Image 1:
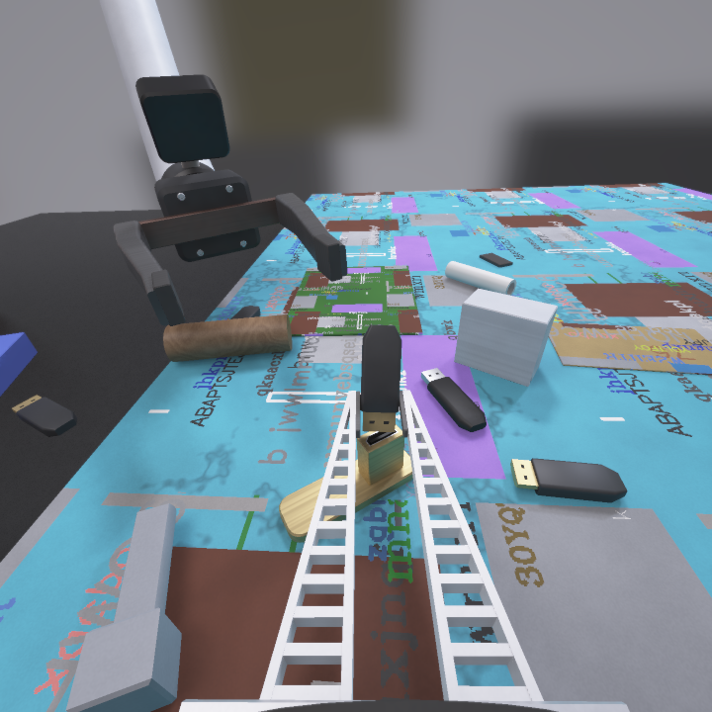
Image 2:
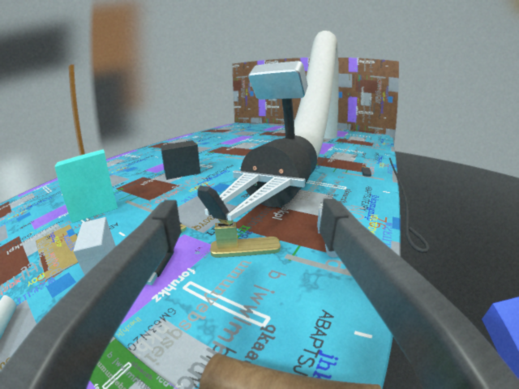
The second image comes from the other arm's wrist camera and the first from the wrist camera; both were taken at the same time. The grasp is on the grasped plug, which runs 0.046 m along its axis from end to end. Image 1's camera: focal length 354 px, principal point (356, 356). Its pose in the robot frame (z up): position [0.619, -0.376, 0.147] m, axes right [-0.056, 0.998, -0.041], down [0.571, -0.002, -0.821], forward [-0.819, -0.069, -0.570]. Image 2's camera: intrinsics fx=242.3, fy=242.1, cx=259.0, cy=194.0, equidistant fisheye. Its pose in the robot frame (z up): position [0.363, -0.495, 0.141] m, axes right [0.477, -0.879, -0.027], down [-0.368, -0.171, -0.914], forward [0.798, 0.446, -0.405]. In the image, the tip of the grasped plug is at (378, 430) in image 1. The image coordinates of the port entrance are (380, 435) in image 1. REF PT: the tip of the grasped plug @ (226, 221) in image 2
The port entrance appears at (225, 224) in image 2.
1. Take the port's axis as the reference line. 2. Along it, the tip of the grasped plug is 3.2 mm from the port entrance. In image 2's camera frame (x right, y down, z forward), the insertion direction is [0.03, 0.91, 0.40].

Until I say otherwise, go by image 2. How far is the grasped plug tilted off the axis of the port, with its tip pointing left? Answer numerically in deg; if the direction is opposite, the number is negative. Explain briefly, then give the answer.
Tip at (226, 221)
30 mm back along its center line: (211, 201)
If it were straight, that would be at (222, 191)
The difference has a component of 11.7 px left
At about 1.21 px/mm, that's 11.7 / 1.21 = 9.7 mm
Its back end leans asin(9.7 / 30) = 19° that way, so its tip points right
So: -19

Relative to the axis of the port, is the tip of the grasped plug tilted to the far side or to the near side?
far side

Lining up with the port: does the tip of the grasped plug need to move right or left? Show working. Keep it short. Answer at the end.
Tip at (226, 221), port at (225, 224)
Gap along the axis ≈ 3.2 mm
Pushed straight in, it lands at (226, 225)
Its miss has a component of 0.9 px right
Scale that way ≈ 1.1 px/mm
Offset = 0.9 / 1.1 = 0.8 mm
So: left

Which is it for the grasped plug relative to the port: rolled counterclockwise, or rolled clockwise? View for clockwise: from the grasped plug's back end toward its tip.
clockwise
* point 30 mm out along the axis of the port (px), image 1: (380, 382)
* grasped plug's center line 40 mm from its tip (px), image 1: (381, 338)
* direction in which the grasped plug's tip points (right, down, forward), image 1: [-0.03, 0.99, 0.12]
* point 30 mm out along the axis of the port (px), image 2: (222, 194)
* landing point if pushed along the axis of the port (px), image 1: (378, 435)
